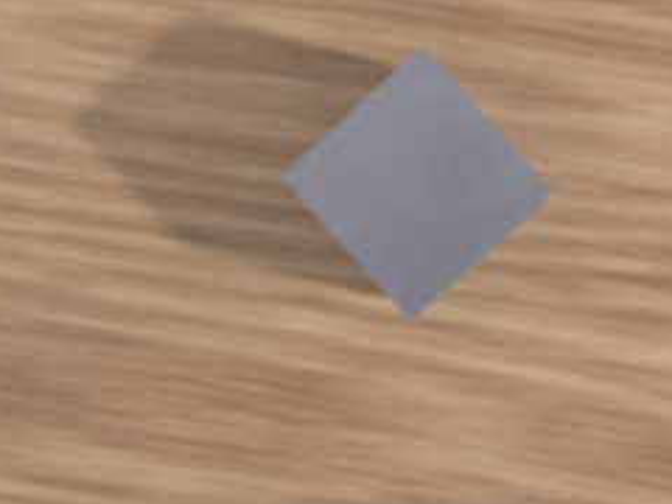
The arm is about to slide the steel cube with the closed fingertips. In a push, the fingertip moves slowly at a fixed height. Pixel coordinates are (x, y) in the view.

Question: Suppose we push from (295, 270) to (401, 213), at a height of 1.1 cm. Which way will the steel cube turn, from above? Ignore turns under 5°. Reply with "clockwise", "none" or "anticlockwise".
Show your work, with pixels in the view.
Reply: In the view, it goes mostly right.
The center of mass is at (425, 190). Projected to the push's height, it's at (430, 193).
The push's line passes through the center of mass.
Pushing right, through the center of mass, slides it with almost no turn.
Answer: none
